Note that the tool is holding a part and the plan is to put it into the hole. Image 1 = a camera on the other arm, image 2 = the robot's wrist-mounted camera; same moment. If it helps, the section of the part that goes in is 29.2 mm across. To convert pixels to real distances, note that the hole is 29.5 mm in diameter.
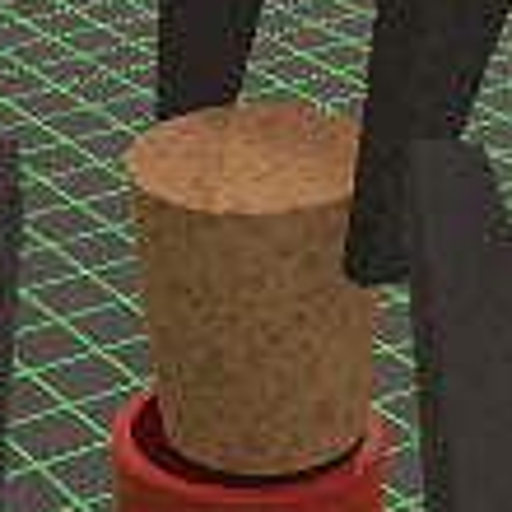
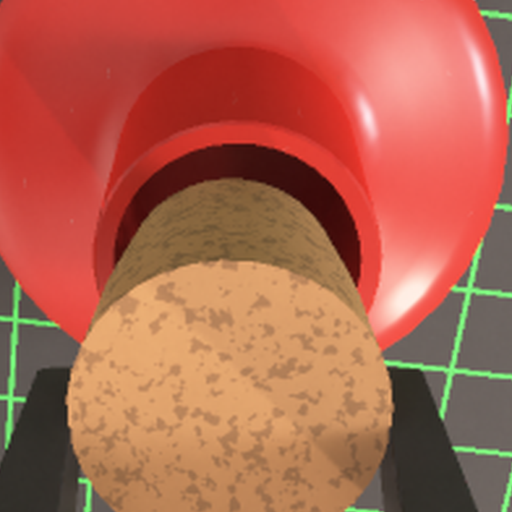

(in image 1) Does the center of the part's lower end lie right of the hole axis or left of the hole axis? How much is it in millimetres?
2.1 mm right
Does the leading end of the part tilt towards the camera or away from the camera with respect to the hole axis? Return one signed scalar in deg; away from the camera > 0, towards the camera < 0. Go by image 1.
1
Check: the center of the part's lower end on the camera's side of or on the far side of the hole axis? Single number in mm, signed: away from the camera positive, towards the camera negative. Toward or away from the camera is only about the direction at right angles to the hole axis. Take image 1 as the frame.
0.8
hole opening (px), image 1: (248, 427)
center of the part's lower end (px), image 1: (265, 419)
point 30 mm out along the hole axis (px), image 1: (246, 209)
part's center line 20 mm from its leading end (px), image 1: (260, 278)
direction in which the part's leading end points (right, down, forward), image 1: [0.04, 0.90, 0.43]
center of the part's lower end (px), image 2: (230, 282)
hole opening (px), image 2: (237, 263)
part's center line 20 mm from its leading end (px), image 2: (230, 347)
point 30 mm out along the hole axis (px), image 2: (237, 374)
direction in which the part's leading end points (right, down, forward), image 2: [0.00, -0.42, 0.91]
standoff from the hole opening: 0.6 mm
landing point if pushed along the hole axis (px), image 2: (230, 280)
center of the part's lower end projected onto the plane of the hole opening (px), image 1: (265, 424)
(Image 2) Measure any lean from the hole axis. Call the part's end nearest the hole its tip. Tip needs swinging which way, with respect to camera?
Toward the camera.
